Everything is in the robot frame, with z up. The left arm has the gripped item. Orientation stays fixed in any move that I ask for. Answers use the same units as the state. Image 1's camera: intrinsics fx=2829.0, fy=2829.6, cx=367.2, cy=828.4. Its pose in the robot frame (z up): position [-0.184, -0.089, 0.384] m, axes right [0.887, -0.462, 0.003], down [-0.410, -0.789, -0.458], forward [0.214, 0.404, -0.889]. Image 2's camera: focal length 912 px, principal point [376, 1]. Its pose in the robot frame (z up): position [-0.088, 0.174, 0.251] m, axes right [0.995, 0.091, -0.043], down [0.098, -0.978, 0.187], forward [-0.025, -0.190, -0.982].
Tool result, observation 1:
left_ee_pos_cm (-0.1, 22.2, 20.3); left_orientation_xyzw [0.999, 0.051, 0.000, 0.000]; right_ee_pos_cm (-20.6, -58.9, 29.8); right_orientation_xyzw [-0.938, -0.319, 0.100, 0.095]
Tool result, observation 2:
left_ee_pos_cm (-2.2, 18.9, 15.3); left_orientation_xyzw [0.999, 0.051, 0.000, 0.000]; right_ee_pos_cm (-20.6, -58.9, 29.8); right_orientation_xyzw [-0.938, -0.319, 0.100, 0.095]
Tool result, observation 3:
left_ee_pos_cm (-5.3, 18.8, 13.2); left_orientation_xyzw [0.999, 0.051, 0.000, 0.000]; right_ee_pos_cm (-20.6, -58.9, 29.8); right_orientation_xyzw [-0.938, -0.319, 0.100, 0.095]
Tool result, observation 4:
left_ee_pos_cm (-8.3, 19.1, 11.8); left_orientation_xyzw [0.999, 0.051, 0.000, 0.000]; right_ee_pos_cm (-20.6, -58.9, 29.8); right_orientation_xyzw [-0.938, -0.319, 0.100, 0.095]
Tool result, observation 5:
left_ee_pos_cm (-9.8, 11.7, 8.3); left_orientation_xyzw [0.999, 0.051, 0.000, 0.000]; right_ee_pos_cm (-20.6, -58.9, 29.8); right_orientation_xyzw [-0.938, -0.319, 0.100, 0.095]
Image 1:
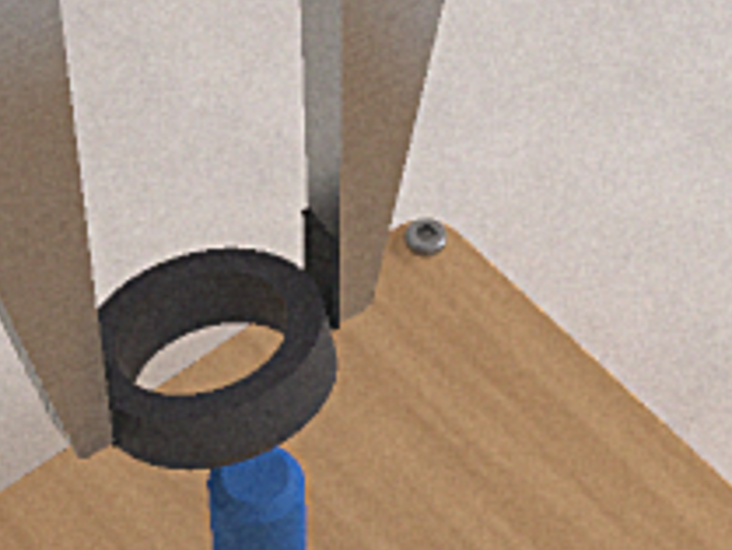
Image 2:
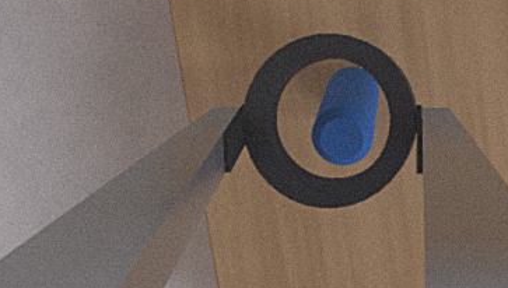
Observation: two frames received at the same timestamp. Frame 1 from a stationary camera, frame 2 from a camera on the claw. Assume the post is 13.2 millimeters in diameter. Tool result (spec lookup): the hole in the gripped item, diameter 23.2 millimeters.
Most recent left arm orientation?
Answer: [0.999, 0.051, 0.000, 0.000]

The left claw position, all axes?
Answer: (-9.8, 11.7, 8.3)

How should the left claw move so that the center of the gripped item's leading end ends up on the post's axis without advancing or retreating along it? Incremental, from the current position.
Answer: (0.1, -0.8, 0.0)

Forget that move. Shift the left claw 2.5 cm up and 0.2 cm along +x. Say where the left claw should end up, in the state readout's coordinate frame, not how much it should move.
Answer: (-9.6, 11.7, 10.8)
